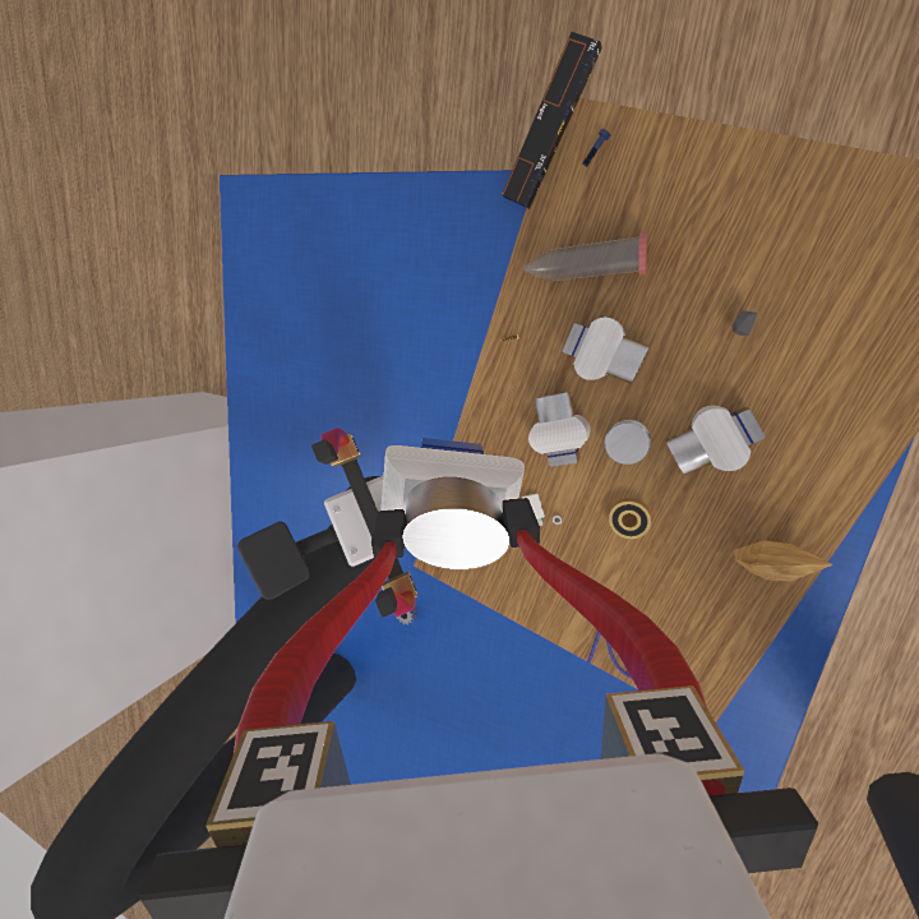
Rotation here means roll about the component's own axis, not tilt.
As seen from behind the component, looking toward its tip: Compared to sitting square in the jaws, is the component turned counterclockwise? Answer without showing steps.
no
